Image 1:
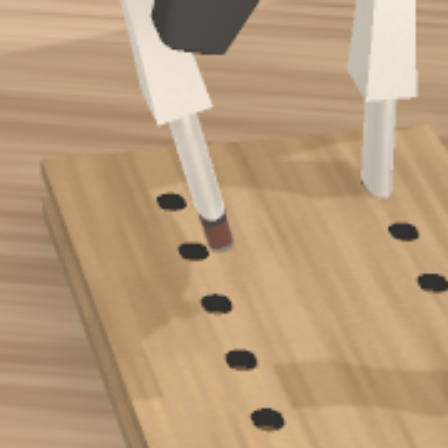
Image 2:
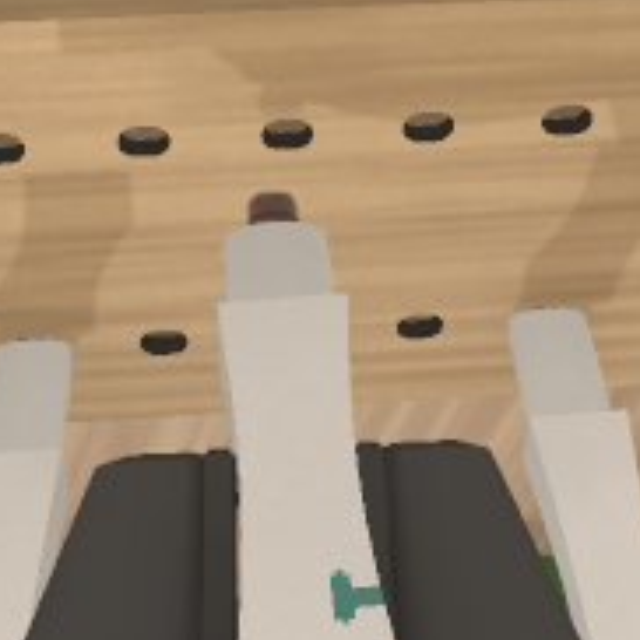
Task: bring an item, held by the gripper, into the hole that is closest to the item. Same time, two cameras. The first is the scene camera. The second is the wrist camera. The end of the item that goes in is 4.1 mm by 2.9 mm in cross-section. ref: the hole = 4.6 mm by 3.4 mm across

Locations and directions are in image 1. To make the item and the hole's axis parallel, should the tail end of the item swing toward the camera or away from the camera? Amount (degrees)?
away, 2°

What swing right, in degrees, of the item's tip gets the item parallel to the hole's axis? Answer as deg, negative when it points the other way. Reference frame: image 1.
-16

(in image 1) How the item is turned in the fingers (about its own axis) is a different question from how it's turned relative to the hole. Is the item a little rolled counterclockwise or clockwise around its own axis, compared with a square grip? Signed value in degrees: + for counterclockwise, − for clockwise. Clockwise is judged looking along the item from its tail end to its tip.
1

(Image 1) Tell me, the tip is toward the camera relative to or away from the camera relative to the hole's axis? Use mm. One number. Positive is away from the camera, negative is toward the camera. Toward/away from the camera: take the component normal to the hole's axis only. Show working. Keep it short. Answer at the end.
Image 1: tip at [221, 244], hole at [216, 304]
Image 2: tip at [271, 206], hole at [287, 134]
Let g be the gap along the axis, d the offset away from image 1's camera, and s the offset to the right in image 1
s ≈ 0.4 mm
In image 1 it looks 6.7 mm out along the axis: 0.86 g + 0.5 d = 6.7
In image 2 it looks -1.6 mm across the axis (right is positive): 0.97 d - 0.25 s = -1.6
Solving: g = 8.7 mm, d = -1.5 mm
So: -1.5

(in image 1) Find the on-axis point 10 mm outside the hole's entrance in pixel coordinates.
[218, 227]

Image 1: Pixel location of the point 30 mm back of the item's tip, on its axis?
[149, 10]

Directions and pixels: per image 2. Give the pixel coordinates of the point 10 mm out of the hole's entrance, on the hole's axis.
[292, 216]

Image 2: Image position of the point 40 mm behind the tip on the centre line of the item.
[305, 557]

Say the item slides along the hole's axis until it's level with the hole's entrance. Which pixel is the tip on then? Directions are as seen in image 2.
[268, 135]

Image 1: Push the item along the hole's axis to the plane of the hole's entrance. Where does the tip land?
[219, 311]
